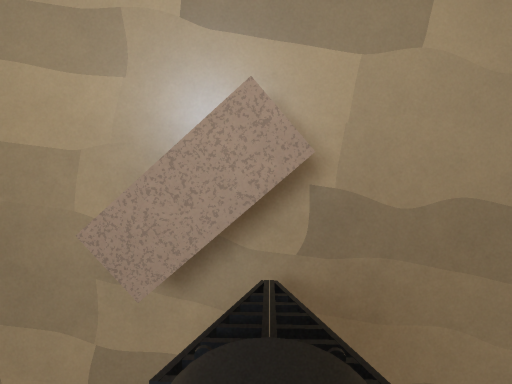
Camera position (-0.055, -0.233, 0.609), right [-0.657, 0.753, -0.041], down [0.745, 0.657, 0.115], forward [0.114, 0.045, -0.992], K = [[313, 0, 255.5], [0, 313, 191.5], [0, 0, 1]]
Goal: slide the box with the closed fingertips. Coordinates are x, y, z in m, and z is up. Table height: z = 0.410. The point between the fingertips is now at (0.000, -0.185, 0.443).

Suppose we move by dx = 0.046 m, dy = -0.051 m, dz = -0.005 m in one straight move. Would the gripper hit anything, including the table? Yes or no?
Yes

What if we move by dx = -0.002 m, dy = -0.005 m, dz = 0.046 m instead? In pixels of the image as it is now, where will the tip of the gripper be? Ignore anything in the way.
(263, 325)

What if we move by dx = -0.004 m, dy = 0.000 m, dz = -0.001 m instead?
(273, 283)

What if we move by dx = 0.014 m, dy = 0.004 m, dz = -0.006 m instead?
(258, 306)

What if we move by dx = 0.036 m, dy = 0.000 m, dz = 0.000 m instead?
(226, 333)

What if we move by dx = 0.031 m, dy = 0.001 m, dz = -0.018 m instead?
(236, 313)

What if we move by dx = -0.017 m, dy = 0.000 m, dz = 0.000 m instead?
(289, 266)

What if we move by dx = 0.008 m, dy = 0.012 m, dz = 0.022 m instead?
(277, 335)
